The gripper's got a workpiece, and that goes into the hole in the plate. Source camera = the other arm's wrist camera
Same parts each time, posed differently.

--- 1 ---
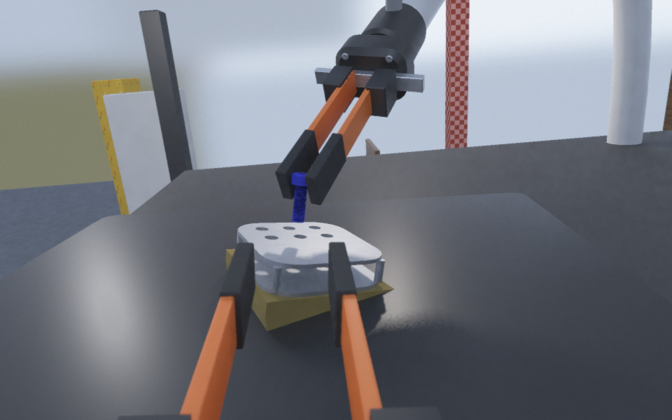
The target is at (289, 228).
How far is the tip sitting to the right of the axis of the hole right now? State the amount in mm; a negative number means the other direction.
5
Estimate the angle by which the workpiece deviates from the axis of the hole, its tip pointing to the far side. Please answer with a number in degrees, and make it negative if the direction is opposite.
0

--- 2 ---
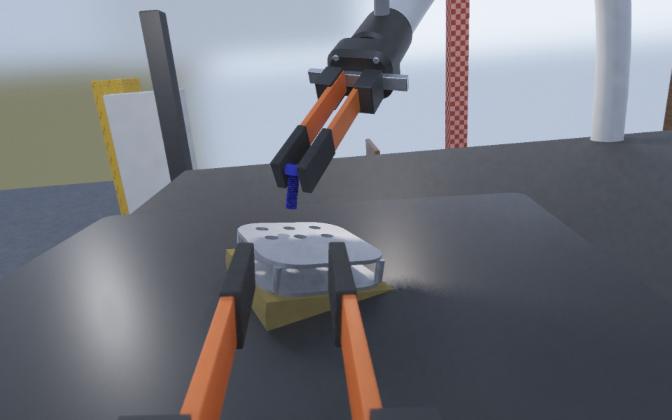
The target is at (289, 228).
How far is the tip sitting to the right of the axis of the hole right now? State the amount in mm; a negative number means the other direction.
0
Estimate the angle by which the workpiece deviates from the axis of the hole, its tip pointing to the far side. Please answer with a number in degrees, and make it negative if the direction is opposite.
0

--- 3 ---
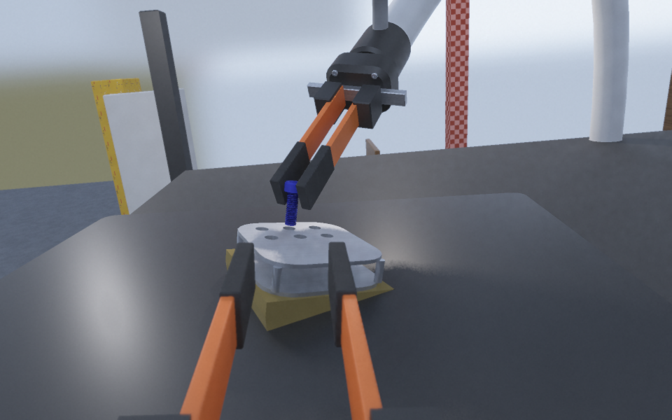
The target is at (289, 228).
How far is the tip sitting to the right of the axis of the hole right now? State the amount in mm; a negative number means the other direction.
1
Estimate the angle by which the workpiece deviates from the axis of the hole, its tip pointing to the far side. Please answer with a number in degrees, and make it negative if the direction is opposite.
0

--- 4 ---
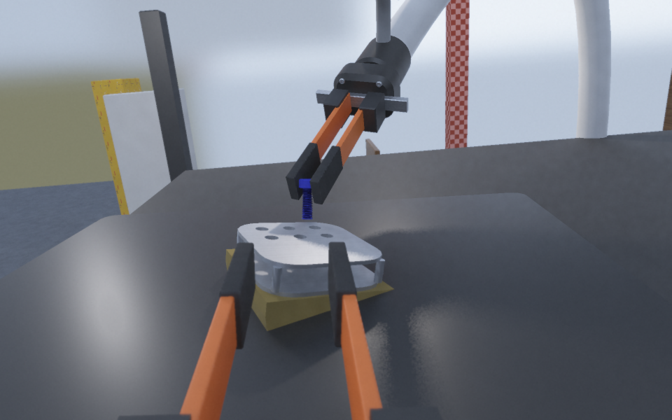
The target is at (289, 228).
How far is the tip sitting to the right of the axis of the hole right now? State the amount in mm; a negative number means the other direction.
12
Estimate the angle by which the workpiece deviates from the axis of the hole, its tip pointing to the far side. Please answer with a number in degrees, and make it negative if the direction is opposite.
-7

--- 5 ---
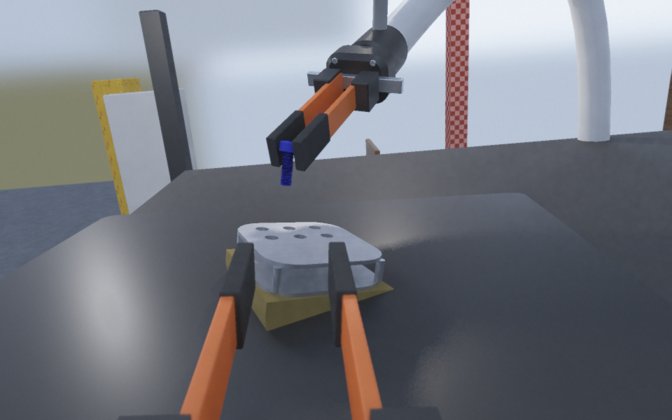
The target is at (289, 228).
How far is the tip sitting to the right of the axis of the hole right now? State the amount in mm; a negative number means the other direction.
-5
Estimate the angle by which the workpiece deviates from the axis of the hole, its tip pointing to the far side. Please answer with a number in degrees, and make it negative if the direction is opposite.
0
